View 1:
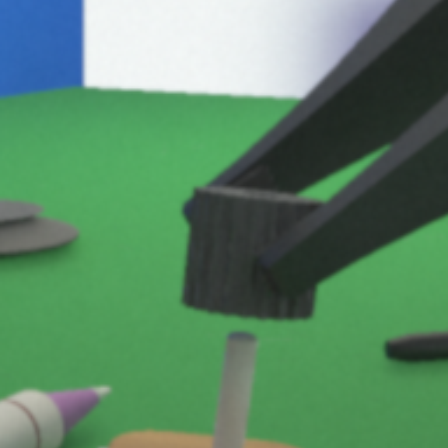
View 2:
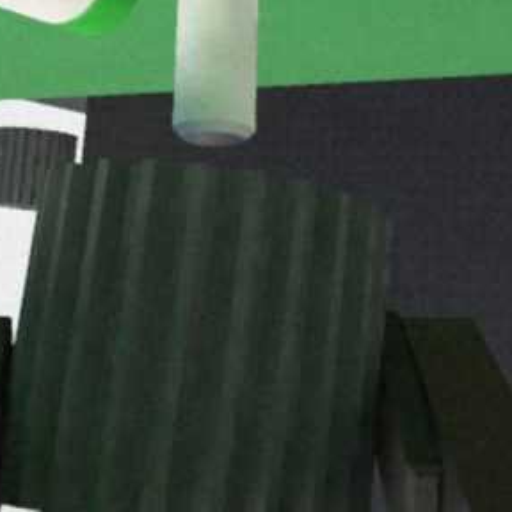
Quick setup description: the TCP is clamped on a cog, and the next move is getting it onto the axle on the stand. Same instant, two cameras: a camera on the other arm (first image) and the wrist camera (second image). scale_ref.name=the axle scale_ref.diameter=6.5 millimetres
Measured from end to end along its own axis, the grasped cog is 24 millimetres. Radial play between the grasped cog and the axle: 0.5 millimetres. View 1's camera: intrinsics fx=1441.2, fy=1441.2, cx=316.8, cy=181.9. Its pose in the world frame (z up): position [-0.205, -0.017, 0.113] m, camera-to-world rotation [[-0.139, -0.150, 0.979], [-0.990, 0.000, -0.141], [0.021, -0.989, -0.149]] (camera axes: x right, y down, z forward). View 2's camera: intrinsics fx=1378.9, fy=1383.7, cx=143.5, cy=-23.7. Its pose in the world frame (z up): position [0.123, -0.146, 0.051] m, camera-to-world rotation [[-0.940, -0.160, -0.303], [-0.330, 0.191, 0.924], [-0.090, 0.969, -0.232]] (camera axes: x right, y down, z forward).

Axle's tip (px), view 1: (242, 334)
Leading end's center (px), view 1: (247, 309)
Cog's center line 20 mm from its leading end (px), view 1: (258, 212)
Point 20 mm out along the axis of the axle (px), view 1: (255, 239)
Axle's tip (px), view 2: (213, 138)
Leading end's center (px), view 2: (215, 205)
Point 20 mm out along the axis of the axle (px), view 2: (205, 401)
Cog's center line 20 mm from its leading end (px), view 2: (182, 475)
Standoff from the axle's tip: 5 mm
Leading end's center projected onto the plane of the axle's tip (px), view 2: (217, 138)
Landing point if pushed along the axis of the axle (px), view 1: (244, 334)
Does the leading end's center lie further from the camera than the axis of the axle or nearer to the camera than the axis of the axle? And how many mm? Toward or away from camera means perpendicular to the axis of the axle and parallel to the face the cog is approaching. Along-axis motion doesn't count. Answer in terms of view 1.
0 mm
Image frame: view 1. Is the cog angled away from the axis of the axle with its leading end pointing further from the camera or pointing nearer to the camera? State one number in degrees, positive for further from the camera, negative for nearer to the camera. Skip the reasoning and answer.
-5
